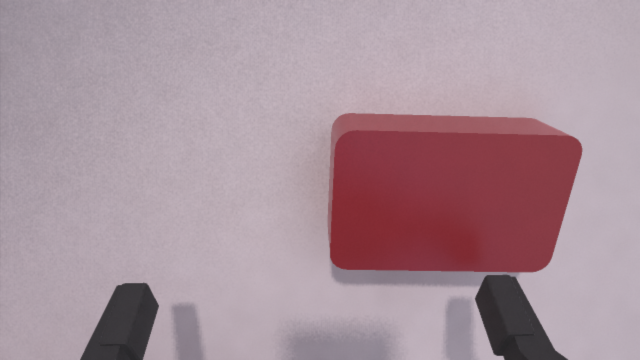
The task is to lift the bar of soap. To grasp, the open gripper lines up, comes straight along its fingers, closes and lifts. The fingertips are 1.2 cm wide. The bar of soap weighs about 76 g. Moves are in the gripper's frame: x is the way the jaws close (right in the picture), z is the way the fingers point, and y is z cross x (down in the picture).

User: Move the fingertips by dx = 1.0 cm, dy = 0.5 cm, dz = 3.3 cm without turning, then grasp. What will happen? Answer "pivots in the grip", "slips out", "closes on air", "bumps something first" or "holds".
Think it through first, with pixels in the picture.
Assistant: Open fingertips: (206, 228) and (474, 222)
Their height above the table: 0.3 cm
Way in: a finger hits the bar of soap at (514, 272).
Answer: bumps something first

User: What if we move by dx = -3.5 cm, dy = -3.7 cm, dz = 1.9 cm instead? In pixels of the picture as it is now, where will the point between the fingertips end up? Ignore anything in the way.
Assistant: (199, 169)

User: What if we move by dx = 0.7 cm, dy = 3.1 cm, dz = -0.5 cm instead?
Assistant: (337, 348)
